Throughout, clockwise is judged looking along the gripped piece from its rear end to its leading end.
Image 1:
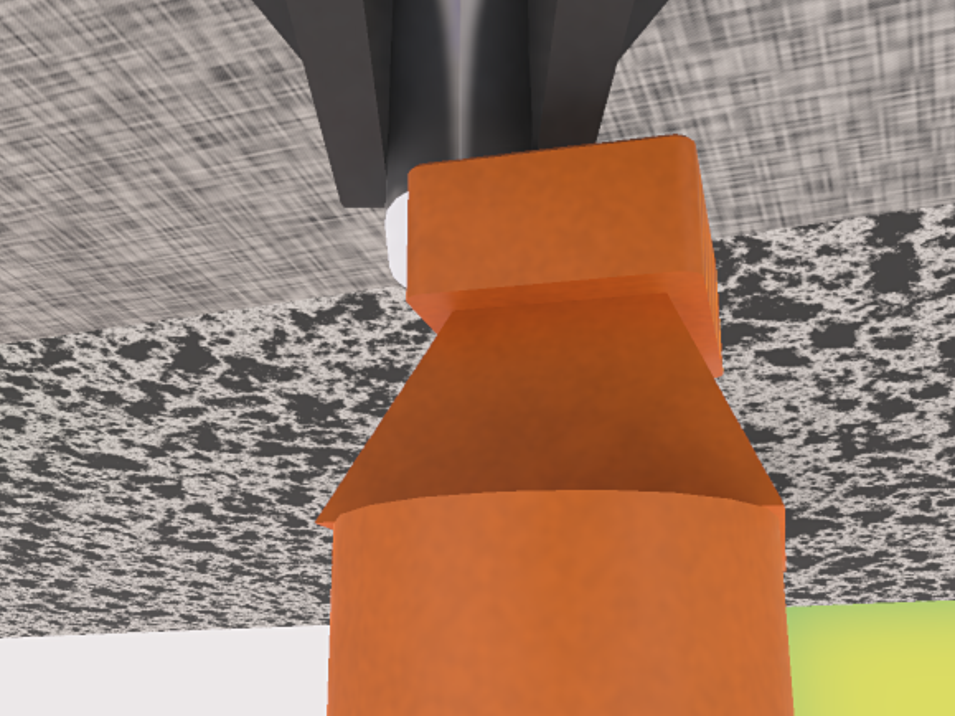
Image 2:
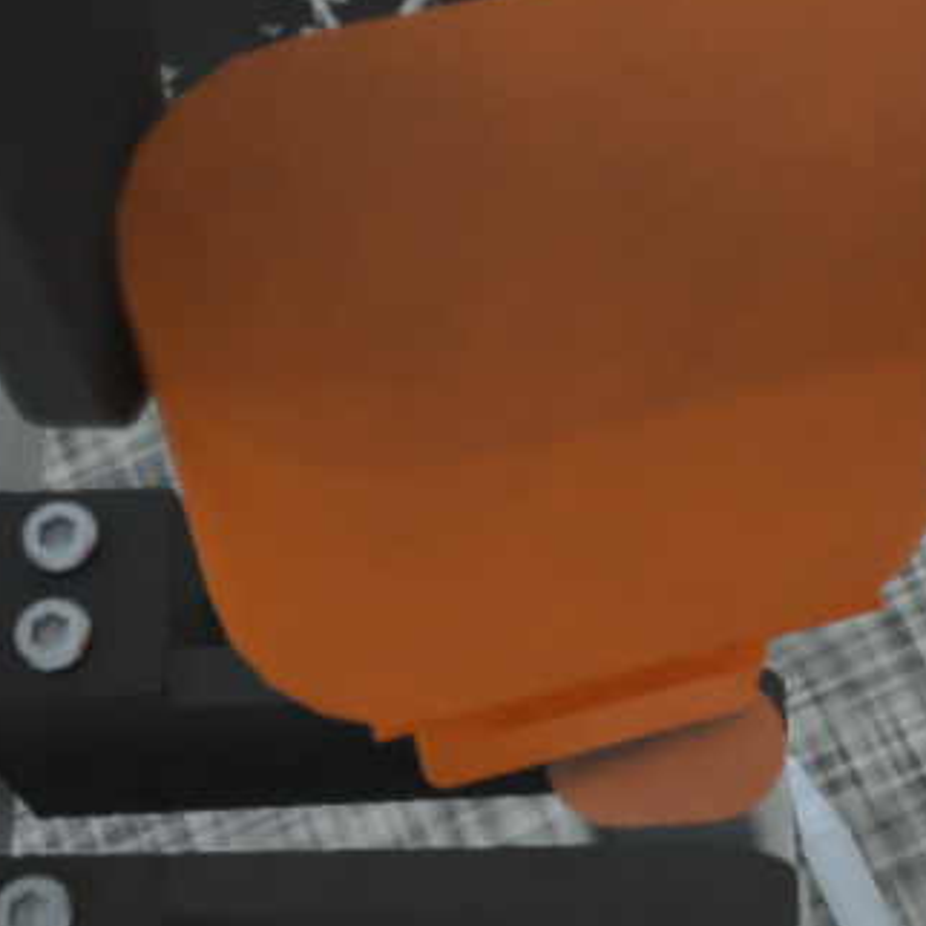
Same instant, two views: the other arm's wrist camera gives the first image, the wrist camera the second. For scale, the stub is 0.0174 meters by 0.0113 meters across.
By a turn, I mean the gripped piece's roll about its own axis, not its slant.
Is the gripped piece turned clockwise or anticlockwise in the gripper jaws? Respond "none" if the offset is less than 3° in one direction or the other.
anticlockwise
